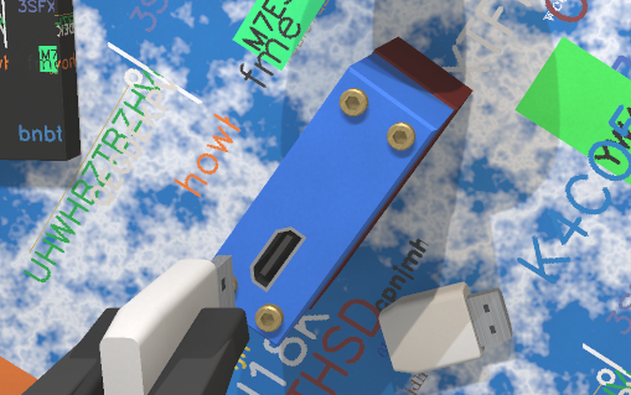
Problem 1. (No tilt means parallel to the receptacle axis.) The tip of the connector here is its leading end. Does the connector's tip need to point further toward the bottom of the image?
Yes
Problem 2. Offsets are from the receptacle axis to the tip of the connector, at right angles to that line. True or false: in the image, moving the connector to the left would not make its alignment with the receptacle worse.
True
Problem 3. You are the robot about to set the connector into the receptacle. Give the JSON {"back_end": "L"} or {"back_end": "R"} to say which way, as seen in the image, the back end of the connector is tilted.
{"back_end": "L"}
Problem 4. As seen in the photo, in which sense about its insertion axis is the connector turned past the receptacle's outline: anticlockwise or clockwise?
anticlockwise
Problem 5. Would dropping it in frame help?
Yes
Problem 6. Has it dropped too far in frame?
No
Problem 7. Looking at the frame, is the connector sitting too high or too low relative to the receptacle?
Too high
